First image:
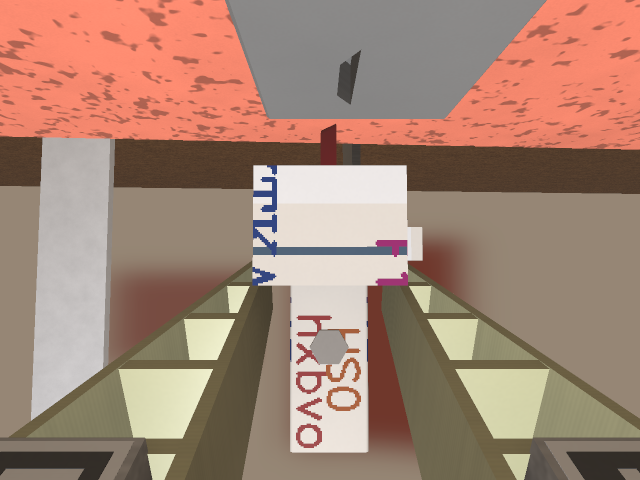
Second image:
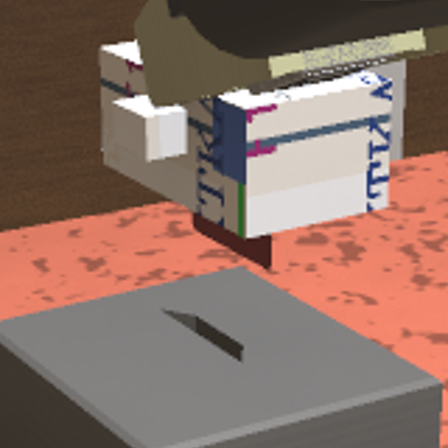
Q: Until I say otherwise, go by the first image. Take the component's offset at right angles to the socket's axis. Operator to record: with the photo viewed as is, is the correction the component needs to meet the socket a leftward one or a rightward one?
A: Rightward

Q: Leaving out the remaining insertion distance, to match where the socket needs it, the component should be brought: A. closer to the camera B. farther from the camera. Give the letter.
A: B

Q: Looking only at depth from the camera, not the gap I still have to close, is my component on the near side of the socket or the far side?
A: It's on the near side.

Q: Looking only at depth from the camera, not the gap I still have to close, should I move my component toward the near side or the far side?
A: Toward the far side.
